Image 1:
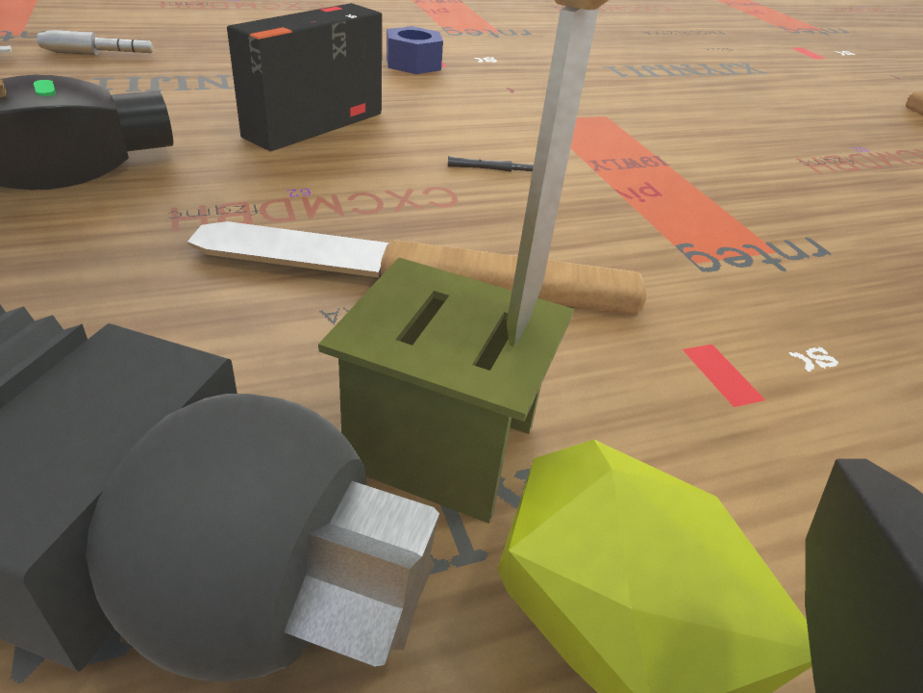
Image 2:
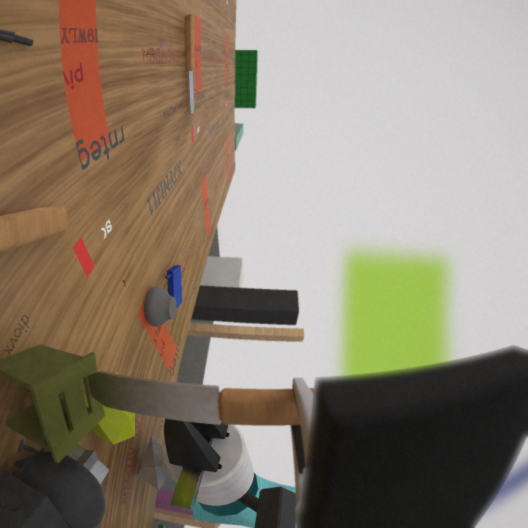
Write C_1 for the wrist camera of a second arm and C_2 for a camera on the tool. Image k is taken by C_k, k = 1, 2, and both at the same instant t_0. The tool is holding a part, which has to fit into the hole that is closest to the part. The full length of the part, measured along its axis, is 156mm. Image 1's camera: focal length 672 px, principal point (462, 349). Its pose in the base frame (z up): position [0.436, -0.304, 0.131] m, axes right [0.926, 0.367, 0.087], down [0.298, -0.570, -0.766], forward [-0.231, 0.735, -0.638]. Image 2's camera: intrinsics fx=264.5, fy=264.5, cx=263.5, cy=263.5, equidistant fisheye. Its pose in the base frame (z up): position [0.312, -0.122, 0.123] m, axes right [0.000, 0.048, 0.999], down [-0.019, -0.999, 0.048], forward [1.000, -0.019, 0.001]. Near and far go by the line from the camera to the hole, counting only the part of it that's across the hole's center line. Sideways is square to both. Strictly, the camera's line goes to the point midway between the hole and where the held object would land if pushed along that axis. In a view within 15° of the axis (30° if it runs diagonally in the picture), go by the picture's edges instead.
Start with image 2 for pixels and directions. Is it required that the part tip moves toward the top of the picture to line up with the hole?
no
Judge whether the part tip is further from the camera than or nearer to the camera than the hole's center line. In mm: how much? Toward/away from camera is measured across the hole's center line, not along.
further, 0.5 mm
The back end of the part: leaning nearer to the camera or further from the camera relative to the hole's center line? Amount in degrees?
nearer, 1°
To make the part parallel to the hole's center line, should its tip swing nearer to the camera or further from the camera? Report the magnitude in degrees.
nearer, 1°
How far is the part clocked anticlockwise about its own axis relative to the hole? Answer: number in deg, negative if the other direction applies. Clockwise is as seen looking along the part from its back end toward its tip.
-1
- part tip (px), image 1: (519, 332)
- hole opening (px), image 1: (497, 339)
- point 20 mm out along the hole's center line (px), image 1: (509, 262)
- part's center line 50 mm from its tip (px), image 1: (562, 104)
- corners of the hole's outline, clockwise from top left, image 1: (504, 311), (520, 316), (490, 370), (471, 364)
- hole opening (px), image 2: (86, 396)
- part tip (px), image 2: (90, 386)
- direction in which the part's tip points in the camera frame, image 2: [-1.00, -0.01, 0.00]
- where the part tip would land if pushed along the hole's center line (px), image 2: (89, 385)
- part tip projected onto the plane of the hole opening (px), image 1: (519, 333)
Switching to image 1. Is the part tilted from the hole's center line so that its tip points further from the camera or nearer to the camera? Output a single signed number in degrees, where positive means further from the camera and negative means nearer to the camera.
-2
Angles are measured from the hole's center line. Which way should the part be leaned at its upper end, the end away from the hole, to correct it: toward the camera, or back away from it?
Toward the camera
